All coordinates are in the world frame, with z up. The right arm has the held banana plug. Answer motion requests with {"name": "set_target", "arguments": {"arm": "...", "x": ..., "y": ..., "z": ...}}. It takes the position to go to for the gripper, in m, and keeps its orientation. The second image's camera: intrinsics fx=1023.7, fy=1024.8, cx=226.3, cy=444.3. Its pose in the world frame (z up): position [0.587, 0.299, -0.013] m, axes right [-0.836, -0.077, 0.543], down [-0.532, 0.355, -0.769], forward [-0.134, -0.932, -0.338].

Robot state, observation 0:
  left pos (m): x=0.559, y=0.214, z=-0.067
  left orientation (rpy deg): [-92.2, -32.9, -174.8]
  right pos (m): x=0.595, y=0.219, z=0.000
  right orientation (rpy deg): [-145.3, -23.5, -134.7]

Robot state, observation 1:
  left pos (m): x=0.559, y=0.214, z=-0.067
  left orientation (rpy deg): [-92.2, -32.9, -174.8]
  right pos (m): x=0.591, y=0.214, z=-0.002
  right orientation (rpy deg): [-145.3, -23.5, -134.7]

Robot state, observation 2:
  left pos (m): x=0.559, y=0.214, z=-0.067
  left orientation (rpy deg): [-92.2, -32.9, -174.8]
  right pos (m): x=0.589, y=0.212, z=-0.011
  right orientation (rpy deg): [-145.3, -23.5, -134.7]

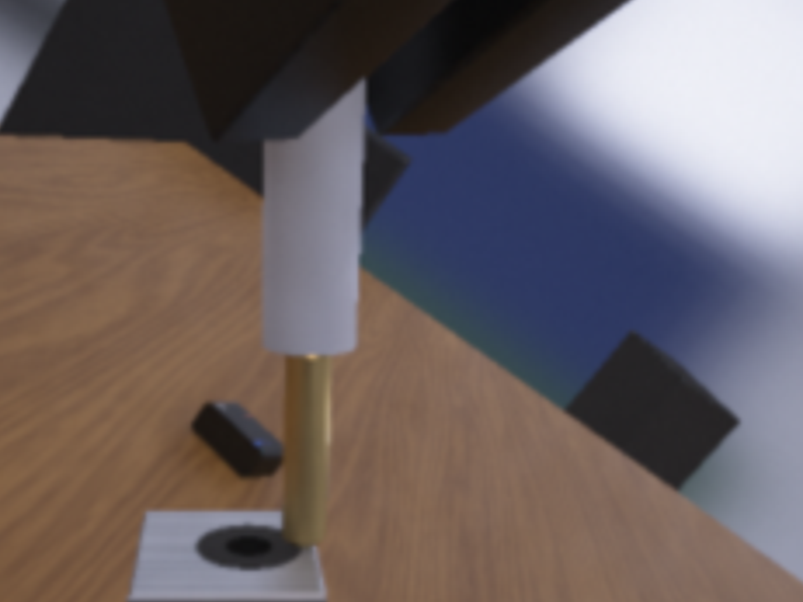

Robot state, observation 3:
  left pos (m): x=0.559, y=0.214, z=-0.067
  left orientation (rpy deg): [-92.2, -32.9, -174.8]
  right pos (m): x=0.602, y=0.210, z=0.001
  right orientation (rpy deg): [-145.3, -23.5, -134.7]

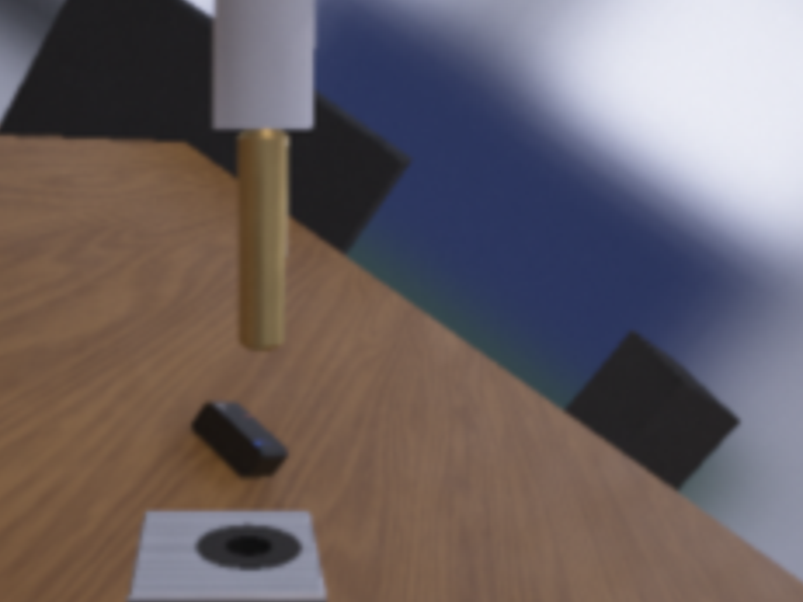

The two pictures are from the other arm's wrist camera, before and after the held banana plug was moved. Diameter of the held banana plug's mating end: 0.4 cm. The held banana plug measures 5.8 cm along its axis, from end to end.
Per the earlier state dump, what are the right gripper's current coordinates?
x=0.602, y=0.210, z=0.001
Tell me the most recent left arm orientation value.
[-92.2, -32.9, -174.8]
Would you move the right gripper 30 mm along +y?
{"name": "set_target", "arguments": {"arm": "right", "x": 0.602, "y": 0.240, "z": 0.001}}
